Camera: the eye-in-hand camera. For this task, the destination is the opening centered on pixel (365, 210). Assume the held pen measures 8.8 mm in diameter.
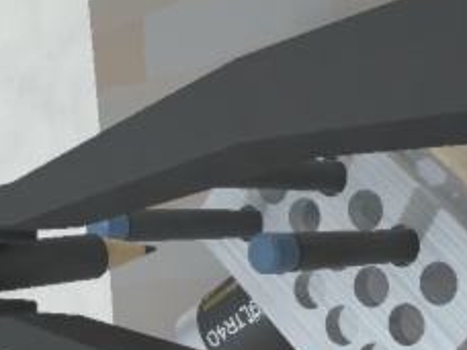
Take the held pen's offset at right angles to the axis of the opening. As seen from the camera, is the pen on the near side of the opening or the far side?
far
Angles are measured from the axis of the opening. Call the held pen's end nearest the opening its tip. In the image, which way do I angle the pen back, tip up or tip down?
Tip down
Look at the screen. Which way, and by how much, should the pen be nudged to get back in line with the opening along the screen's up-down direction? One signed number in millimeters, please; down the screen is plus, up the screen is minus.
-8.1 mm
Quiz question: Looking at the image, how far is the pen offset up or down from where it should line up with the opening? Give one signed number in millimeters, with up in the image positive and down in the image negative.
-8.1 mm
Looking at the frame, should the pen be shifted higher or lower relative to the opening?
Higher
